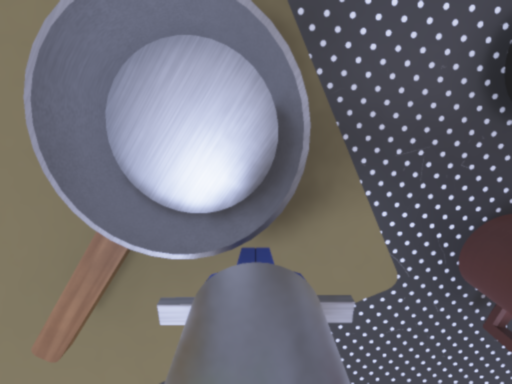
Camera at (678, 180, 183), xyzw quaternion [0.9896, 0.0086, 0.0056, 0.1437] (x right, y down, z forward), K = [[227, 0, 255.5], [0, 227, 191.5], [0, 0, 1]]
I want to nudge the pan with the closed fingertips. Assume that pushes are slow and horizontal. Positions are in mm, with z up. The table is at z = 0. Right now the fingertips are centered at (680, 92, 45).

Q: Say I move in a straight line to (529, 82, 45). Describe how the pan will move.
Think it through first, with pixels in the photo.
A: The push goes from (255, 257) to (38, 266).
In the photo, it goes mostly left.
The center of mass is at (181, 144). Projected to the push's height, it's at (168, 148).
The push's line passes below the center of mass.
Pushing left, below the center of mass, turns it clockwise.
Answer: It slides, and turns clockwise by about 20° (seen from above).

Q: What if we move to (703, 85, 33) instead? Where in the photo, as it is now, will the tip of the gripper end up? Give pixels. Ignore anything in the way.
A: (285, 257)
